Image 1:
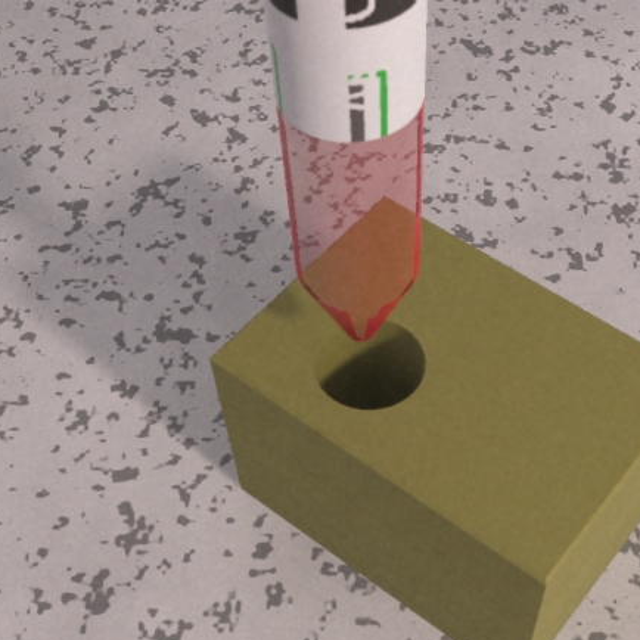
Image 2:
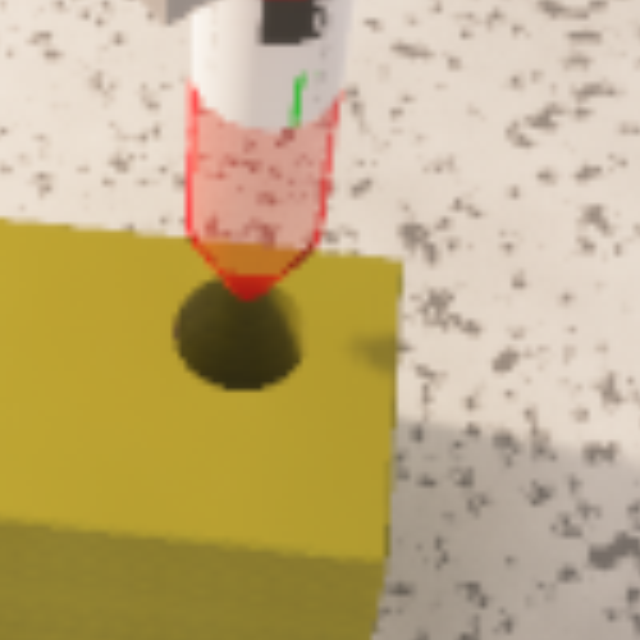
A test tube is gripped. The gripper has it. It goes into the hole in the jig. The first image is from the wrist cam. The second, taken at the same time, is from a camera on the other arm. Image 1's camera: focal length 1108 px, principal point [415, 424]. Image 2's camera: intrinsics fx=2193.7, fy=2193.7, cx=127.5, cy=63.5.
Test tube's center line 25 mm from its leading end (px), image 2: [256, 191]
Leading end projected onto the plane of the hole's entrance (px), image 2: [244, 324]
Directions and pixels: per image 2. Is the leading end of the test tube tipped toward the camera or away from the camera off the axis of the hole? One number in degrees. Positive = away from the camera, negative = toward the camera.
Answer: 0.0
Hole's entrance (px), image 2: [240, 332]
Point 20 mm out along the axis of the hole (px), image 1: [367, 294]
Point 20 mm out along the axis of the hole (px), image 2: [247, 262]
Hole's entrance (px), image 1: [369, 363]
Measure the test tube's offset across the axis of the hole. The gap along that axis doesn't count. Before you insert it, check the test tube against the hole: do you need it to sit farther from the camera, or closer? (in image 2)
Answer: Closer
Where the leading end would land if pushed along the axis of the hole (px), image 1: [362, 367]
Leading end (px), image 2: [248, 285]
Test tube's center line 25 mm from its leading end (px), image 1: [356, 233]
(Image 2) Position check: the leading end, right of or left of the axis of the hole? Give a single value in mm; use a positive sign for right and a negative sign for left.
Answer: 0
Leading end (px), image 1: [360, 330]
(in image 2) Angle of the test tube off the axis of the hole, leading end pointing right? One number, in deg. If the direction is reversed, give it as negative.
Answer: 0.0
